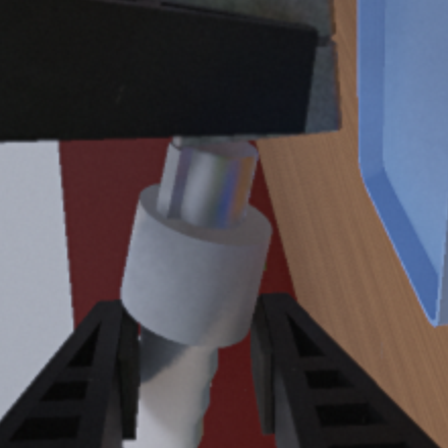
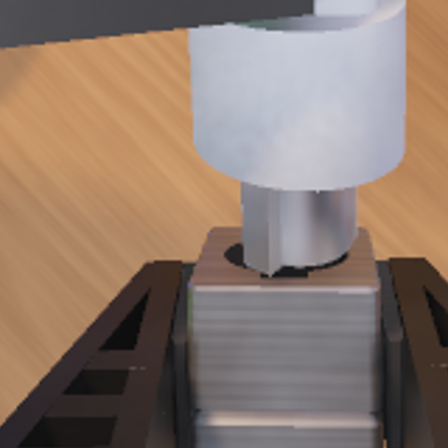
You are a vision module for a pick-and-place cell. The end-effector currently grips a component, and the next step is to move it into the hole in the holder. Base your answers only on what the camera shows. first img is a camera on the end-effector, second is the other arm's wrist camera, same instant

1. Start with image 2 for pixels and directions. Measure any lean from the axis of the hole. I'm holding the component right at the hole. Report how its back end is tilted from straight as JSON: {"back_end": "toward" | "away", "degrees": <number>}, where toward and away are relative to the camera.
{"back_end": "toward", "degrees": 17}
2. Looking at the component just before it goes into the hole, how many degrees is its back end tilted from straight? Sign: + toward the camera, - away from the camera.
+17°
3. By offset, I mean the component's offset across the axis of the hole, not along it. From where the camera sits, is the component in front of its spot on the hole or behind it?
in front
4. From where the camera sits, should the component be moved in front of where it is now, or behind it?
behind
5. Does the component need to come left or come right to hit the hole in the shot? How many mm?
Left, 2 mm
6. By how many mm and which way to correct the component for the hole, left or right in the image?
2 mm left
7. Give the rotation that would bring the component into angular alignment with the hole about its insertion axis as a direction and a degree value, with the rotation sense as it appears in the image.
anticlockwise 32 deg
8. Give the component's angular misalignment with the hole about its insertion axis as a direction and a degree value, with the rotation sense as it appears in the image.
clockwise 32 deg
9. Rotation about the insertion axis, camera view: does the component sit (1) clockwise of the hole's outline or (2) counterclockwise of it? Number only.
1
